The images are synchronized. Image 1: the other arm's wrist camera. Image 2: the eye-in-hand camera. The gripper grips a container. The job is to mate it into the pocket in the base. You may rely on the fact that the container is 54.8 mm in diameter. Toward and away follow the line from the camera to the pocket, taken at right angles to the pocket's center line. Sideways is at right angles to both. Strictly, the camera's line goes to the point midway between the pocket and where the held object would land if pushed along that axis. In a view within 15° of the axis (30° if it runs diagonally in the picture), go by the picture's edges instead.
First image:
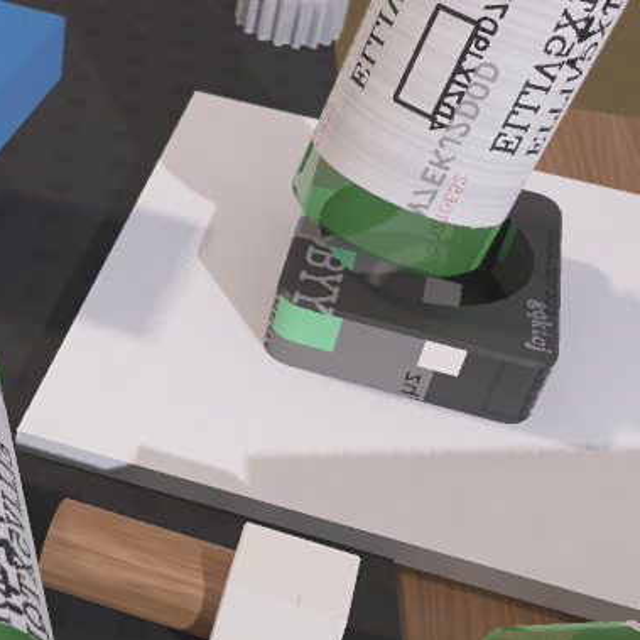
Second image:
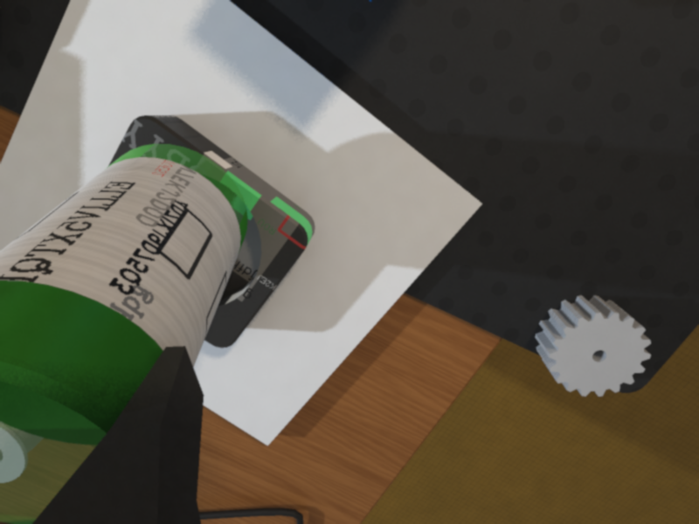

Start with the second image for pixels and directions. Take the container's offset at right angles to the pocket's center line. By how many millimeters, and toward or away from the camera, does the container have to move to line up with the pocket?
7.8 mm away from the camera.
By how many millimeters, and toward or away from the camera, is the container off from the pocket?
7.8 mm toward the camera.
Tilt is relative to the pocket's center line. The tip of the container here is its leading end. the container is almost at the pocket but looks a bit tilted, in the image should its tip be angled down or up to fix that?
its tip should be angled down.
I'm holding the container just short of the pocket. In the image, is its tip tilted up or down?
Up
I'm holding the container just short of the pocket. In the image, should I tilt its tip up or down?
Down
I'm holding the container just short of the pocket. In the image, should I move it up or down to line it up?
down
